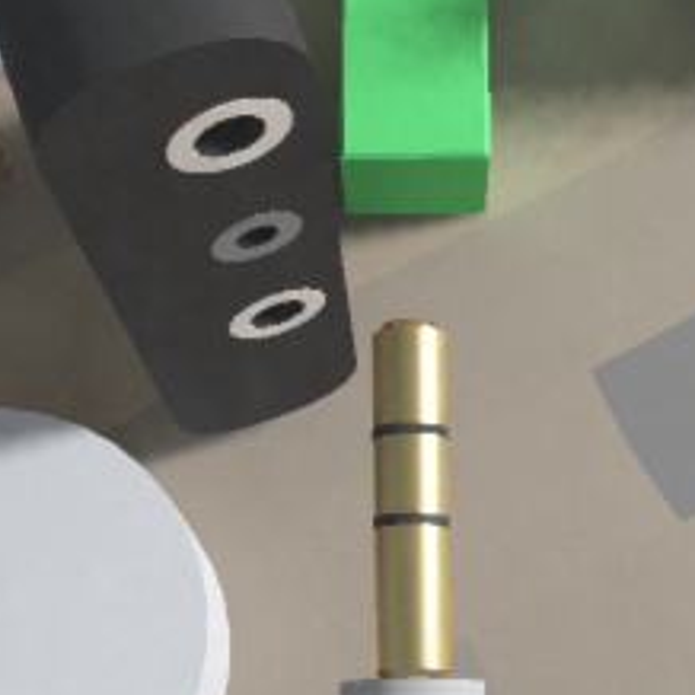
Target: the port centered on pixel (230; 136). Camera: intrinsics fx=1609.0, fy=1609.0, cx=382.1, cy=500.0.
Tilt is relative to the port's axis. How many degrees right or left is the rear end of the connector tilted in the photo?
20° left.

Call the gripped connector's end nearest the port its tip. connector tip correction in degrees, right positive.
-20

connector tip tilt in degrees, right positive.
20

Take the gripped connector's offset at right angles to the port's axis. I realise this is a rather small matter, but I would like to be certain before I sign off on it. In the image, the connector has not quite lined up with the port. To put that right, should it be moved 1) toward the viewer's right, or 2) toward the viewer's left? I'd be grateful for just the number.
2

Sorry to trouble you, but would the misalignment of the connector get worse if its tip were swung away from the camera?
No
